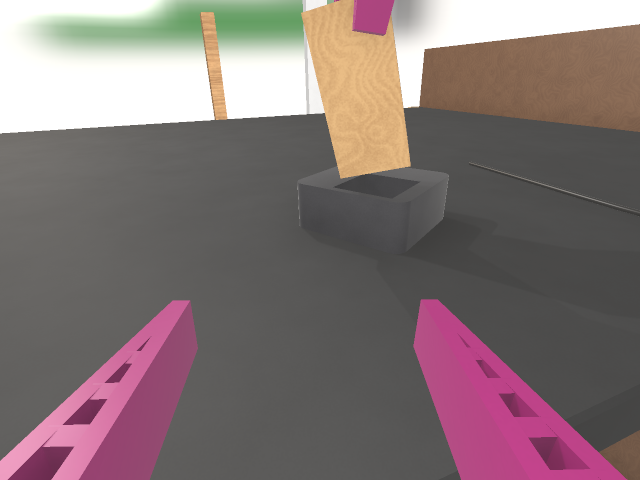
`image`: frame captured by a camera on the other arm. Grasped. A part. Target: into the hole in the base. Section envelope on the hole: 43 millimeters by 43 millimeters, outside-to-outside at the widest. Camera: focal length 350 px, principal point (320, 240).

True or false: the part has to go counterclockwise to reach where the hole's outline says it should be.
False.
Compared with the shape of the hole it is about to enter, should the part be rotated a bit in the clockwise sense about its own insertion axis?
Yes
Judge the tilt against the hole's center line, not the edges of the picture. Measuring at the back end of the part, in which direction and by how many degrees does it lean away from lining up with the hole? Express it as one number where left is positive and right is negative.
+12°
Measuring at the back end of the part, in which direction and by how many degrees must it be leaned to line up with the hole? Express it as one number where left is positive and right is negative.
-12°
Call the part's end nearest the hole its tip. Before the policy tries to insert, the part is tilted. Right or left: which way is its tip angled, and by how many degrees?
Right, 12 degrees
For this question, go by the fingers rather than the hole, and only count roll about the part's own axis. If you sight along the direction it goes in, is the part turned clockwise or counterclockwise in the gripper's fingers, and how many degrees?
Clockwise, 20 degrees
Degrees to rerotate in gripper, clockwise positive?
-20°
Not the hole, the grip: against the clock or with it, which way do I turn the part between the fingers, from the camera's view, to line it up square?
against
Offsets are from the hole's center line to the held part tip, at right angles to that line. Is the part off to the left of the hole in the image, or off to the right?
It's off to the left.
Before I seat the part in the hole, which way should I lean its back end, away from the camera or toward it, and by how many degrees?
Away from the camera, by 7 degrees.
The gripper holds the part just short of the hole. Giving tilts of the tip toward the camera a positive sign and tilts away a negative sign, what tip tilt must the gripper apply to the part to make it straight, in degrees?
+7°
